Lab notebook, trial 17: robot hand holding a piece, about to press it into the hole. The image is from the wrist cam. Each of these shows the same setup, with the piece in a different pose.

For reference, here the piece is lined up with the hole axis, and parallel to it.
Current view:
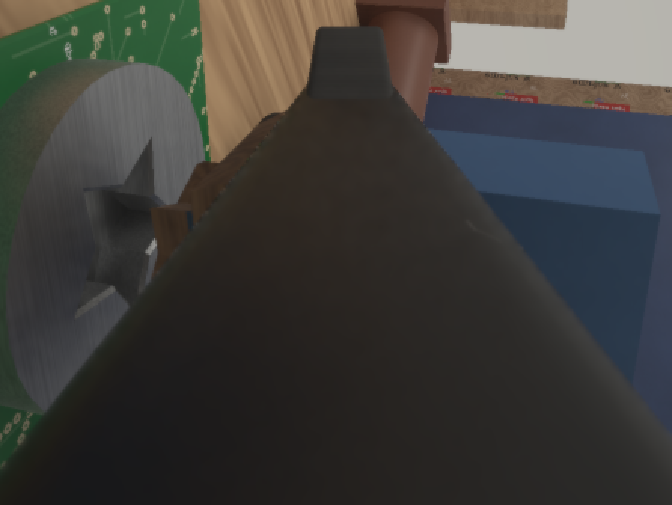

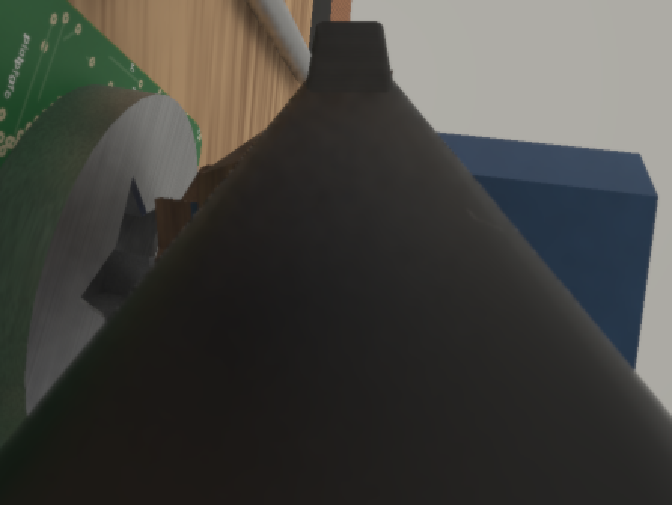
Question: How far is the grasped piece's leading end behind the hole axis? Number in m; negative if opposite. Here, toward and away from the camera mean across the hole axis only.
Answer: +0.002
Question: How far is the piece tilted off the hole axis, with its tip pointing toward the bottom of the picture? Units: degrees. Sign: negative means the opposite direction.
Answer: +1
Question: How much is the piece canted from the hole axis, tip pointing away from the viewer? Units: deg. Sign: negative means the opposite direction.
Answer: +8

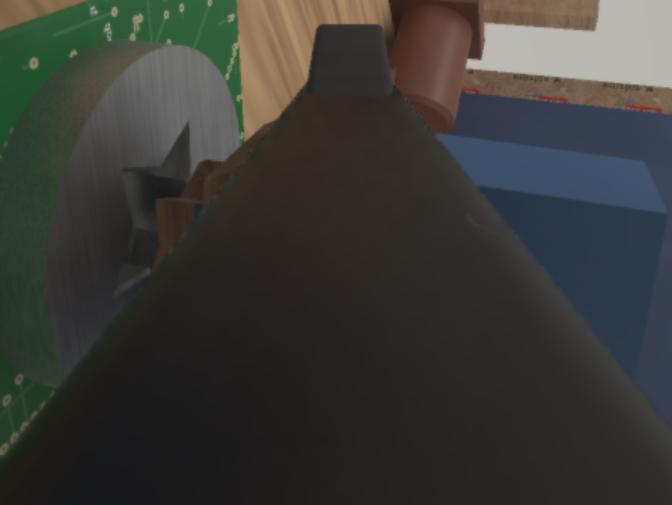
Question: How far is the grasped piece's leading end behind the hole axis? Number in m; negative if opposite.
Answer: -0.001
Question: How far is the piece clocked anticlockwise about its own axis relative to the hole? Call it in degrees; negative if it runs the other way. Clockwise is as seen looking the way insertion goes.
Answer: -5
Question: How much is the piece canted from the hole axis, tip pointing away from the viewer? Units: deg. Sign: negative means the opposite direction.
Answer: -5

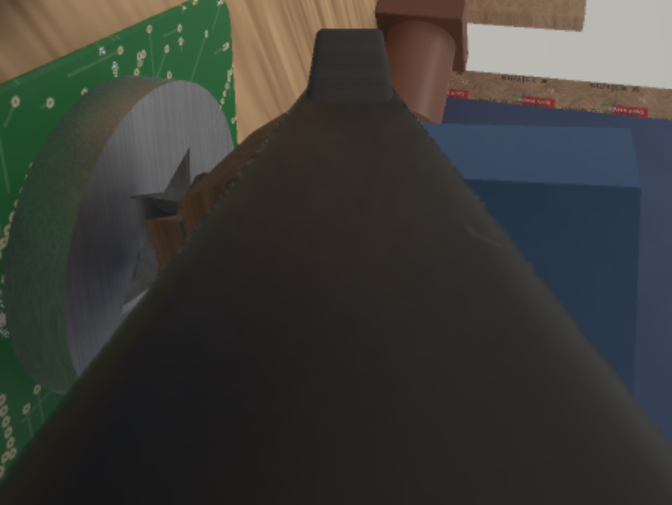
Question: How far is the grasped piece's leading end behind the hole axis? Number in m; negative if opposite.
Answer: -0.009
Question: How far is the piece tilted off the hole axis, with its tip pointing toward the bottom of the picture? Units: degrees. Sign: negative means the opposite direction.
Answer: +4
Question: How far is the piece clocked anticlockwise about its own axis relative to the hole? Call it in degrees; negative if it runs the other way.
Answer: 0
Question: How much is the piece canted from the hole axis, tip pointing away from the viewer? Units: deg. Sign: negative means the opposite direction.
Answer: +4

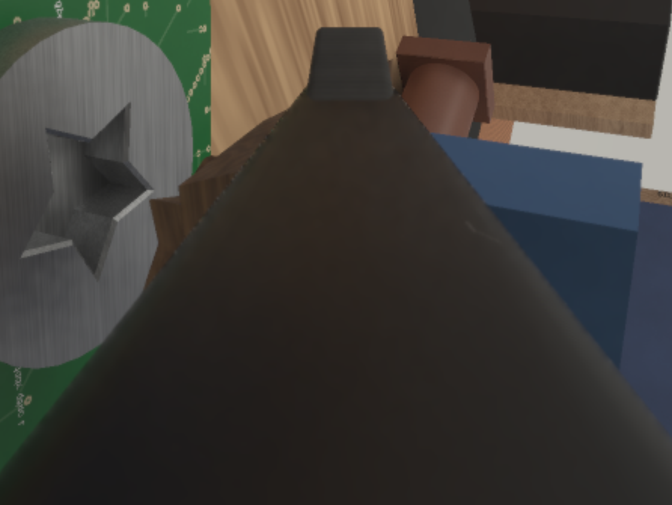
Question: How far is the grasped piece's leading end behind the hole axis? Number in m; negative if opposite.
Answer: +0.007
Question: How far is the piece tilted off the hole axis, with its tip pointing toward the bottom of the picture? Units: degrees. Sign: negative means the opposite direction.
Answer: 0
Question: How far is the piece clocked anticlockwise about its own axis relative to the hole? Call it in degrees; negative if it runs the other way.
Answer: +9
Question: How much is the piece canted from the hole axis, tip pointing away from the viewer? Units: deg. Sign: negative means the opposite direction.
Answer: 0

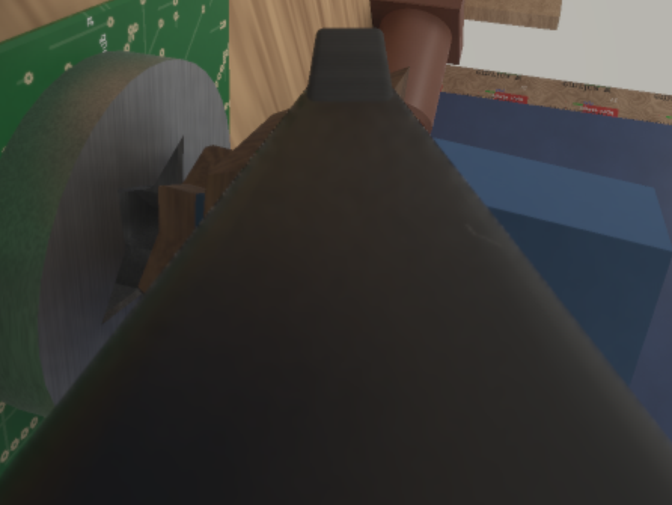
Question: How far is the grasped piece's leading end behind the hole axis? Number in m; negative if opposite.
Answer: +0.001
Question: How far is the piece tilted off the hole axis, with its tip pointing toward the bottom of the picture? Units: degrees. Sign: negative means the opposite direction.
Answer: -3
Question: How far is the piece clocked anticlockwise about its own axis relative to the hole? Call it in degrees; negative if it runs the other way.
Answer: -2
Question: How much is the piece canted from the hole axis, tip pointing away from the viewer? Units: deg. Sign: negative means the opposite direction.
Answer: -2

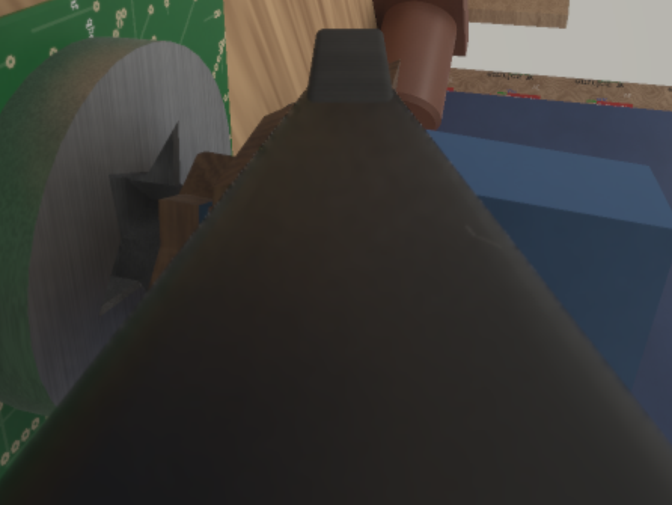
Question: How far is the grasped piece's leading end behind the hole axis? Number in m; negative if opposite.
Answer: +0.003
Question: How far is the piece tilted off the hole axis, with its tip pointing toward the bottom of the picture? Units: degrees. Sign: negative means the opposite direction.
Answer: -2
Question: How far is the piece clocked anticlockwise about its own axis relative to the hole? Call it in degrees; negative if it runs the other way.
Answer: 0
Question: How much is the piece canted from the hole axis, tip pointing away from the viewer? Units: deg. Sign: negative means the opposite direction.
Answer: -8
